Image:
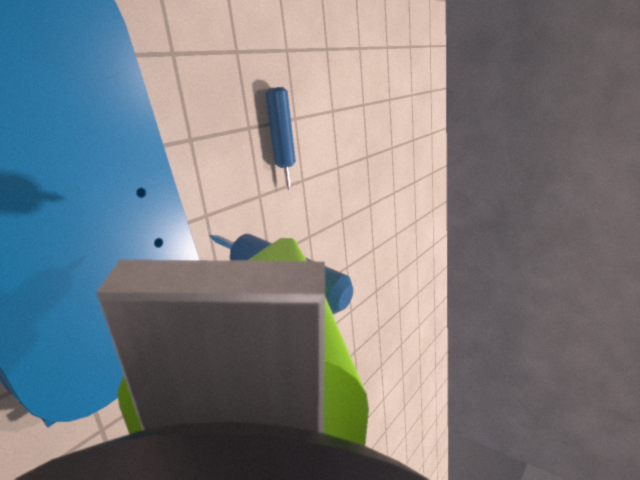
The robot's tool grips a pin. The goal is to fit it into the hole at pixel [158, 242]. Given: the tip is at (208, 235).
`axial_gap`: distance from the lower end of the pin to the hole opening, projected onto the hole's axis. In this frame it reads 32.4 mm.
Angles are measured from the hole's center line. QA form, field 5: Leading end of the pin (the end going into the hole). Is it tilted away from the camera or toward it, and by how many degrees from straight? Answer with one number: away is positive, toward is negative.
-7.4°

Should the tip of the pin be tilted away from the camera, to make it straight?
Yes
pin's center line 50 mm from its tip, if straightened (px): (340, 262)
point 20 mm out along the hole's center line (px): (192, 251)
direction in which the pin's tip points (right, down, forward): [-0.80, -0.31, 0.51]

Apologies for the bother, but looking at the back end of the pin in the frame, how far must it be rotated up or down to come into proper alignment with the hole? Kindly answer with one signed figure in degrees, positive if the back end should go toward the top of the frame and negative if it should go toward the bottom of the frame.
+9.2°

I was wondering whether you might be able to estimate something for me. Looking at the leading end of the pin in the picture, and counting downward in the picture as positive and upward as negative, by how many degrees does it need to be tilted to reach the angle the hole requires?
+9.2°
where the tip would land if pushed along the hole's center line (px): (151, 223)
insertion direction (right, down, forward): [-0.78, -0.14, 0.61]

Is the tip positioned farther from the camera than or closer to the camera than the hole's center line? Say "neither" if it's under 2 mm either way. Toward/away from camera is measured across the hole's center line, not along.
closer

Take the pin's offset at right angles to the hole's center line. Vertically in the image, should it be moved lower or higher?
Lower

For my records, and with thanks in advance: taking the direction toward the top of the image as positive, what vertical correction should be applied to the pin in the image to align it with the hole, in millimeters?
-6.2 mm
